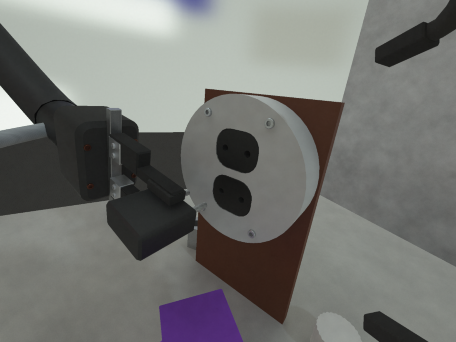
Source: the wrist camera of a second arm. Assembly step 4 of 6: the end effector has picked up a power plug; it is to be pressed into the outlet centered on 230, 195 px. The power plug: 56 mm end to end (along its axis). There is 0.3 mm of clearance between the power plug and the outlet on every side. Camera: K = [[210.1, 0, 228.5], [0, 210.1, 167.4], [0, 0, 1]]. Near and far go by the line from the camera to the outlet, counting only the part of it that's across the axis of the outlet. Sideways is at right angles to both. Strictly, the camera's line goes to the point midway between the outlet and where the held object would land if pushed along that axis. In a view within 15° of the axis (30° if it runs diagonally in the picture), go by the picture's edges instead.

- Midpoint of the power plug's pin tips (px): (196, 198)
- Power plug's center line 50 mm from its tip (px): (131, 226)
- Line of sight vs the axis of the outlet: 42.4°
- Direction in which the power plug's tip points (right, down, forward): [0.64, -0.22, 0.74]
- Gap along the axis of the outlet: 17.0 mm
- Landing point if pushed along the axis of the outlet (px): (212, 191)
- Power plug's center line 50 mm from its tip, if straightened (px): (133, 226)
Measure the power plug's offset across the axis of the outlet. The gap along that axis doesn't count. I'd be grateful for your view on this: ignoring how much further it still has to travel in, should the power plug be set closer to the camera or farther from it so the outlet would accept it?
closer
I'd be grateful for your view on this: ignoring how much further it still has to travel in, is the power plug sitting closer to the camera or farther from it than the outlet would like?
farther
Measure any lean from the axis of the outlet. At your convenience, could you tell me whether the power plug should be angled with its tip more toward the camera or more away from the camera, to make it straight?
Away
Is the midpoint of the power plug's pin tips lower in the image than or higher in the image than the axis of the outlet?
Higher
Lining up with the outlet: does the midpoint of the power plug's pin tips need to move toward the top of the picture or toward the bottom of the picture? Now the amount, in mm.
Down, 9.4 mm
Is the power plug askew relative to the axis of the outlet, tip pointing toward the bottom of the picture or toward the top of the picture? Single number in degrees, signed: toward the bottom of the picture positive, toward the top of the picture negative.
+0.9
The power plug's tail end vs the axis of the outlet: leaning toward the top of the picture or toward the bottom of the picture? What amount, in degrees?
Up, 0.9°
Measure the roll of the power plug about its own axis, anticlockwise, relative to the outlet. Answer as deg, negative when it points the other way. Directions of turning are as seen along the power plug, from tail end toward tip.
-8.5
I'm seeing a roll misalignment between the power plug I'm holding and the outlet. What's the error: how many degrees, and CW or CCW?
8.5° CW
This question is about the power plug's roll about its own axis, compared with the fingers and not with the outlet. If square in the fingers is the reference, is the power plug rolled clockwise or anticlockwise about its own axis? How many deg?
0.0°
